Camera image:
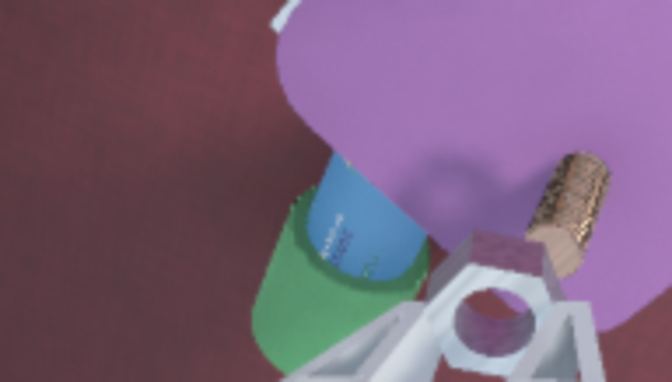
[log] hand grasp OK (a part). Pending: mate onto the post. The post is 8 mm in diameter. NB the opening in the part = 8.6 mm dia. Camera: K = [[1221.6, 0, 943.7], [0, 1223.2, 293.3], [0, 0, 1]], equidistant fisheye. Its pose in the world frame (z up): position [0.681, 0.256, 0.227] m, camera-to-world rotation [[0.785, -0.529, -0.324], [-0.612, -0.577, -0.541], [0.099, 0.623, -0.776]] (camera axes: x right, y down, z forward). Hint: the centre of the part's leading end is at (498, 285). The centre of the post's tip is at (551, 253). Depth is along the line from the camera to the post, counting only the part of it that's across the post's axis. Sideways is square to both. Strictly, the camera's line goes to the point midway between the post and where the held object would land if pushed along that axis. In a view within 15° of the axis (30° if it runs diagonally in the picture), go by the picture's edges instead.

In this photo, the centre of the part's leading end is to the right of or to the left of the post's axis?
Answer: left

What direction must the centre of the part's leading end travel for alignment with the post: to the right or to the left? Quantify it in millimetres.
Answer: right, 4.1 mm

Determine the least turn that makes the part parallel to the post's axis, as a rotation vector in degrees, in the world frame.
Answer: [-7, -8, 1]

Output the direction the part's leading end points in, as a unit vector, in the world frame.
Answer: [-0.14, 0.03, -0.99]

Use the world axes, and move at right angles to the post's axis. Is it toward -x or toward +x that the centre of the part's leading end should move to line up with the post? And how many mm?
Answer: -x, 4.7 mm

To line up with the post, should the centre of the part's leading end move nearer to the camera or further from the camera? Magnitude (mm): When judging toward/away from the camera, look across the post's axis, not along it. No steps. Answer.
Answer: further, 6.6 mm

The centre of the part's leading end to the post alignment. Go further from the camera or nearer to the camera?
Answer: further

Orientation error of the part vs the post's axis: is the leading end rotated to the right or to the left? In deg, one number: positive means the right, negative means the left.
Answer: -10
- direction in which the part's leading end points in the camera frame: [-0.23, -0.56, 0.80]
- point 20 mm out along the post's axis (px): (511, 354)
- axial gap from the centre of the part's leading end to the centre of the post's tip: 18.3 mm
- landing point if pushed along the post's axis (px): (538, 197)
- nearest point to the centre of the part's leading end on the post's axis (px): (514, 345)
